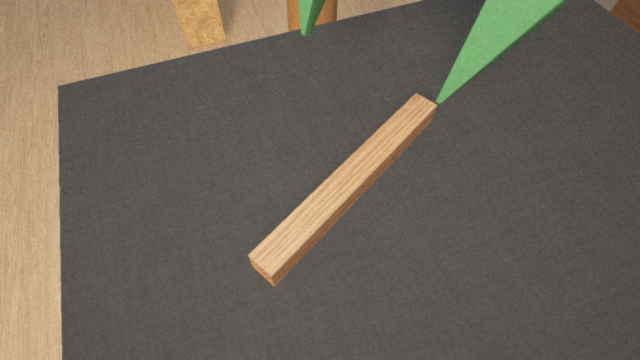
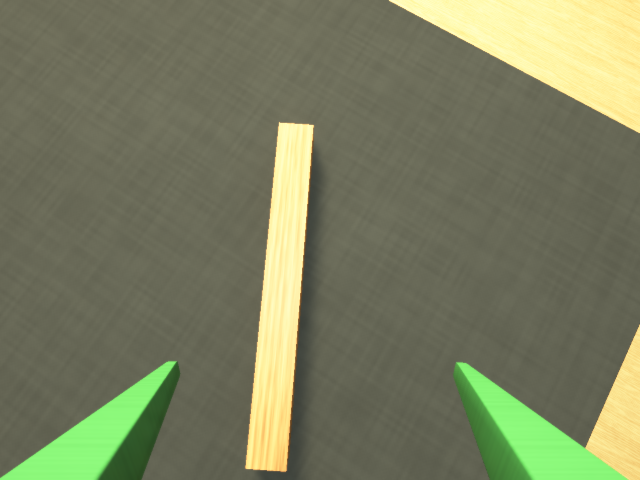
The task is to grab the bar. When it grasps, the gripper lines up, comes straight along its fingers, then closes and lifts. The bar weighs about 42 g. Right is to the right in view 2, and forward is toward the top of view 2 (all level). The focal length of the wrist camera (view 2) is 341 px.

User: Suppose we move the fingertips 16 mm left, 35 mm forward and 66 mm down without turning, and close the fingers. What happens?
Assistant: It's held firmly, and lifts cleanly.

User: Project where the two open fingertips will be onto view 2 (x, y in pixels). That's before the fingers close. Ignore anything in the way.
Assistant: (201, 276) and (373, 277)

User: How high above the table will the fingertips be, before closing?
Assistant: 12 mm
